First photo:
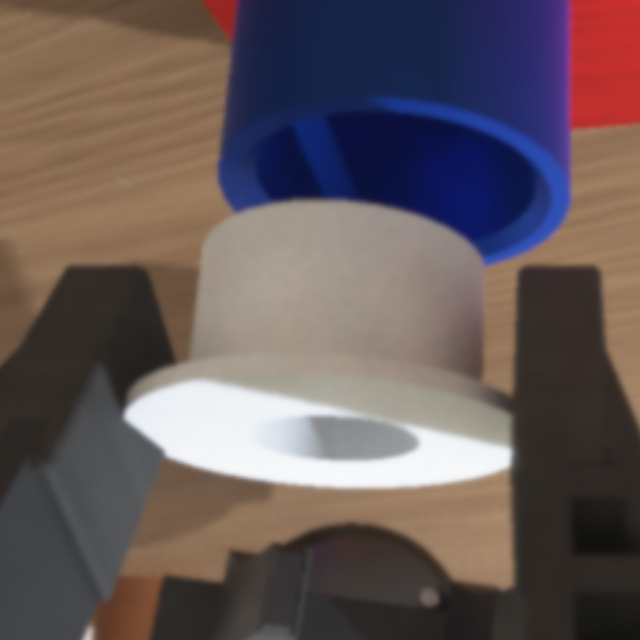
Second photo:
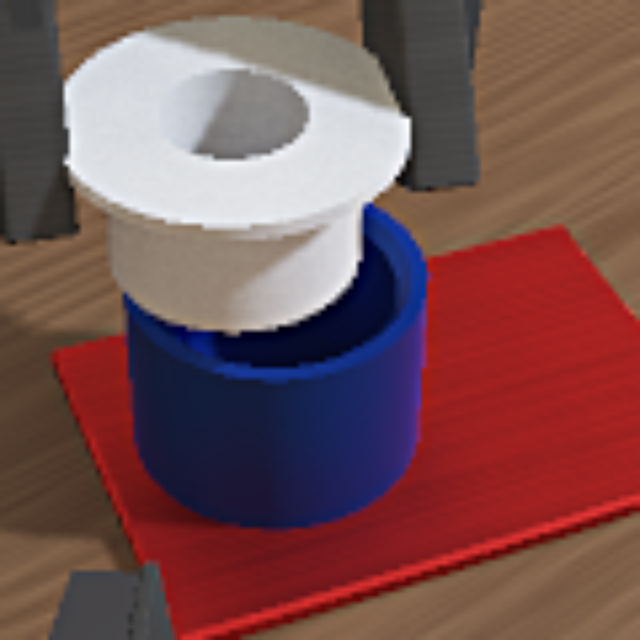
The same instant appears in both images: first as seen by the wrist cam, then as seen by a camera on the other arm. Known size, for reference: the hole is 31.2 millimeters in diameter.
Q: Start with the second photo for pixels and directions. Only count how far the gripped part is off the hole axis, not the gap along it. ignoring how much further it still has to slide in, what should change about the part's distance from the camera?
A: make it farther
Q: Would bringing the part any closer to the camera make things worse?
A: Yes
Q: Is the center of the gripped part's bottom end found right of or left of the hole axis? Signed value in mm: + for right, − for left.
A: -5
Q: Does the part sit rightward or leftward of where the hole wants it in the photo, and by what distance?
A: Leftward, 5 mm
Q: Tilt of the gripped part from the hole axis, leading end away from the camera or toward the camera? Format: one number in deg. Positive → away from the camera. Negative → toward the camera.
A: 0
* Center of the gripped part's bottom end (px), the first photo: [347, 268]
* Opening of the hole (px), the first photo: [397, 199]
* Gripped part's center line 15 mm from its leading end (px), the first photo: [338, 395]
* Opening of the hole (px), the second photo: [275, 274]
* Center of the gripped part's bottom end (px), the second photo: [234, 247]
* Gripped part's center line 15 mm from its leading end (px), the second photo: [232, 148]
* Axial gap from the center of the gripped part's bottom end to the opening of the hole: 7 mm
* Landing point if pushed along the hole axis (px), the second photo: [234, 293]
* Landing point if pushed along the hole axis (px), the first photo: [351, 209]
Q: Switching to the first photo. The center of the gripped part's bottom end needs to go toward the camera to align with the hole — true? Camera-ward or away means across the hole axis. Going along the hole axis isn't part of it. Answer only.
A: Yes
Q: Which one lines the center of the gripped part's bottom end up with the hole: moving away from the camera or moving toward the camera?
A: Toward
